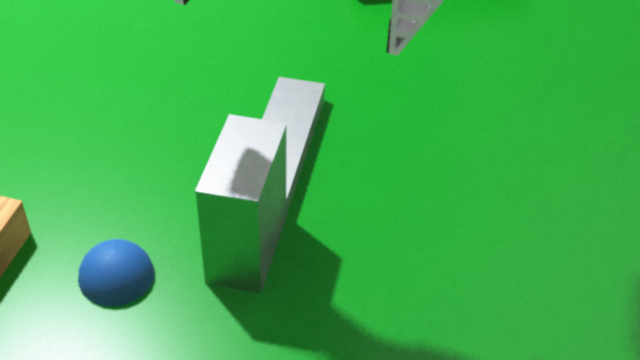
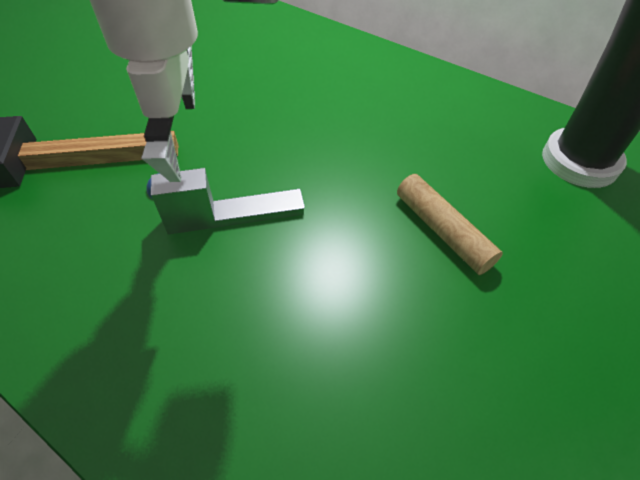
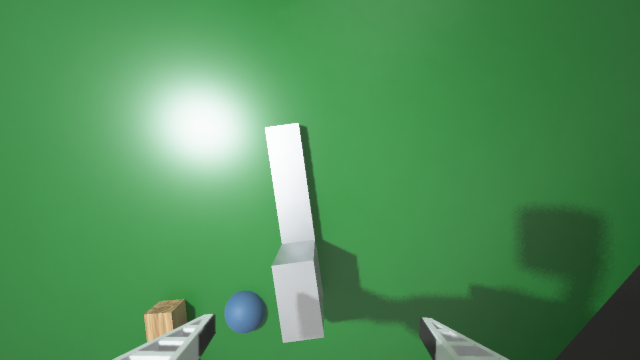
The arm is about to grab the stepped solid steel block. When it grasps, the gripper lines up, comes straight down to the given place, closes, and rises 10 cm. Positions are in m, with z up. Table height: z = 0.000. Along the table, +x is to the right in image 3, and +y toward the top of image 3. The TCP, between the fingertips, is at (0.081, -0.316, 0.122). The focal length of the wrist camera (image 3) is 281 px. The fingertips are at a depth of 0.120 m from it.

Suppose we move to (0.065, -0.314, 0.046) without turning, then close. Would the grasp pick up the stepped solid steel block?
Yes.

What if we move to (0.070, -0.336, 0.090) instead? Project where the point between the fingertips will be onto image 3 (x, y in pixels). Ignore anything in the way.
(297, 327)

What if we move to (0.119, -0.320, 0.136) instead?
(416, 357)
